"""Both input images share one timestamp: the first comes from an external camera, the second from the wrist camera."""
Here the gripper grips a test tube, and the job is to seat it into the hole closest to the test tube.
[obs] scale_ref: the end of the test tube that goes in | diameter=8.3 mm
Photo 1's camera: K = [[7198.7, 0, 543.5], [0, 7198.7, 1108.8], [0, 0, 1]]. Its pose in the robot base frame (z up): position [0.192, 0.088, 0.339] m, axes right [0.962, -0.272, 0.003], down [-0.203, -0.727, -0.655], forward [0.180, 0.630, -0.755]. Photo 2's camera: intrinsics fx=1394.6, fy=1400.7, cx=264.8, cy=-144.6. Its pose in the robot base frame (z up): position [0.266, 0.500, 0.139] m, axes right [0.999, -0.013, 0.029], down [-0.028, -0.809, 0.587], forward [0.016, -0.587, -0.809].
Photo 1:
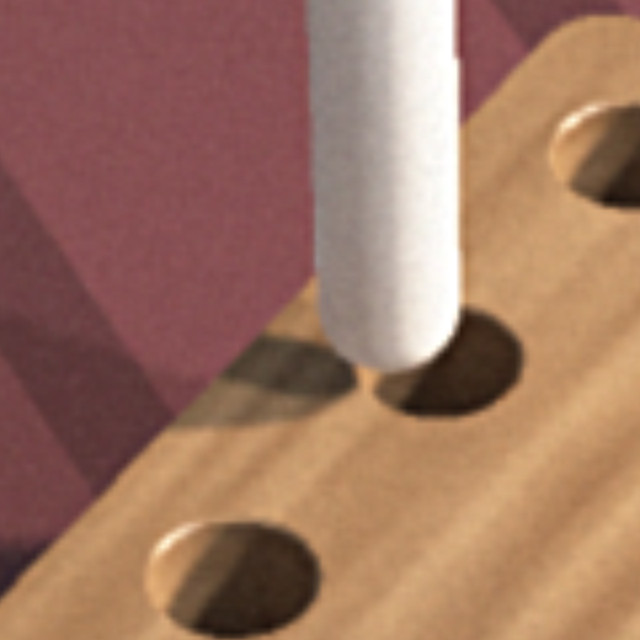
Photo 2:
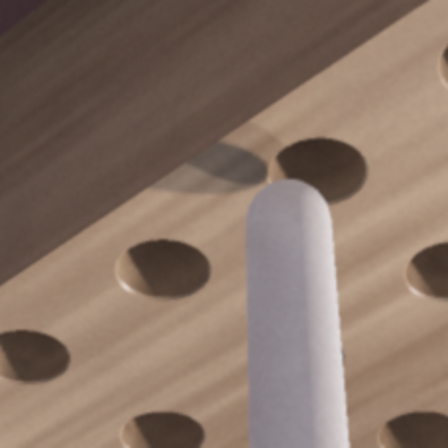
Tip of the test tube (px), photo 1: (388, 352)
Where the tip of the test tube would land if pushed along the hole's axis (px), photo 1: (389, 374)
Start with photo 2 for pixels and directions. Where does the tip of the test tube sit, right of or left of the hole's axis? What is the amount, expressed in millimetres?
Left, 3.2 mm
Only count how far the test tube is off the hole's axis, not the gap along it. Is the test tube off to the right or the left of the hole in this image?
The left
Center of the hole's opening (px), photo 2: (317, 173)
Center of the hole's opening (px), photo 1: (439, 359)
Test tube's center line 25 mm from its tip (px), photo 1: (381, 28)
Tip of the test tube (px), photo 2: (286, 190)
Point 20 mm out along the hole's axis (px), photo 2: (331, 347)
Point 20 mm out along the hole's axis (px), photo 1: (436, 104)
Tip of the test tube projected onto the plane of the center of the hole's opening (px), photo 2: (285, 176)
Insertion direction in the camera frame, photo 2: [-0.03, -0.59, 0.81]
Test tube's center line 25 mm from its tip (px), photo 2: (297, 422)
